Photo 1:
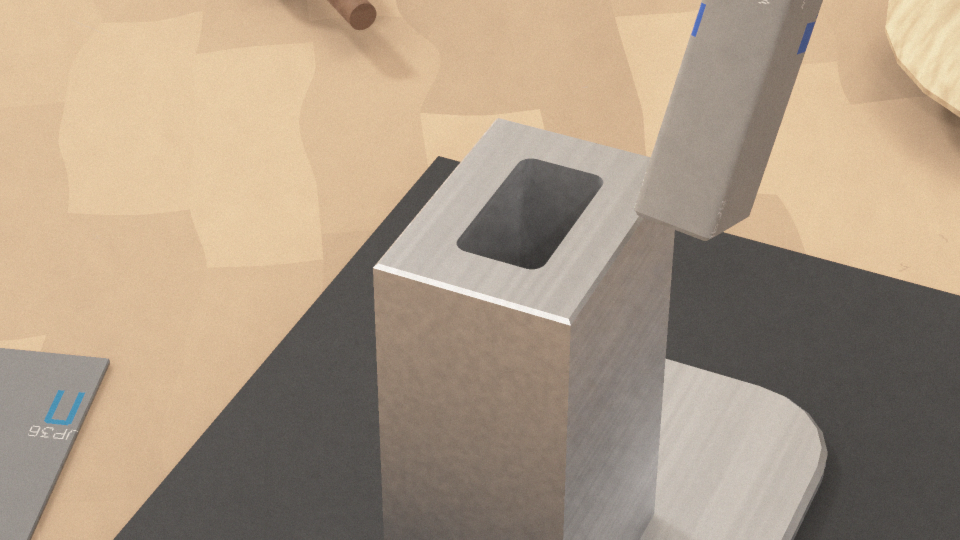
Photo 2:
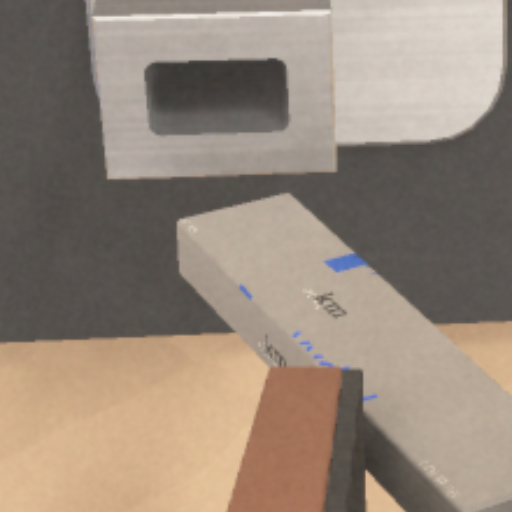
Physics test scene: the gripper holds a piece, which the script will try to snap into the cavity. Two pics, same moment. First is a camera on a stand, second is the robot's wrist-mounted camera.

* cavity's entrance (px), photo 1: (531, 211)
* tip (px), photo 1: (691, 216)
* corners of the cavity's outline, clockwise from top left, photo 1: (523, 155), (607, 177), (539, 272), (451, 247)
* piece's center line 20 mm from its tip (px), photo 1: (755, 24)
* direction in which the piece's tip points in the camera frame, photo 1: [-0.28, 0.92, 0.27]
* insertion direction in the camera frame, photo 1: [0.00, 0.79, 0.61]
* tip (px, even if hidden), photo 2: (234, 232)
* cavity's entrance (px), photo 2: (217, 97)
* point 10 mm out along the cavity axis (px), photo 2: (217, 124)
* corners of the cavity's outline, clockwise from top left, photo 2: (143, 62), (286, 58), (289, 131), (149, 136)
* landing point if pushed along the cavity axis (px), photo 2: (234, 220)
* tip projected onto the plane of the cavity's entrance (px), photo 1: (689, 247)

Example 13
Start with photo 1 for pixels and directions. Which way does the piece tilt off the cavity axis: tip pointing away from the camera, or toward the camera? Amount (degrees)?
toward, 22 deg

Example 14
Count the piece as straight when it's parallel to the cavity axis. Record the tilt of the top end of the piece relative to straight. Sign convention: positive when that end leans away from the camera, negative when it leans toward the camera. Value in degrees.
22°

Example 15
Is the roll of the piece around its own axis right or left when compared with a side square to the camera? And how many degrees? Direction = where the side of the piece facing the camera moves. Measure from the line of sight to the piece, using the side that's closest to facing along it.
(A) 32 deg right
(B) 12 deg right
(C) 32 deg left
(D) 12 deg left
D

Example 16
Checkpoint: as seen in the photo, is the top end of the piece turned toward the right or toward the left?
right

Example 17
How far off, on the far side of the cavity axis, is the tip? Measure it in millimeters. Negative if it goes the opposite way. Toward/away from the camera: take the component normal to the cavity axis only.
-4.8

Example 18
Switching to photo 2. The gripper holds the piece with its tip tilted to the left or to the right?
The tip is tilted to the left.

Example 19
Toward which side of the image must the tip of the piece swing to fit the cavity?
Right
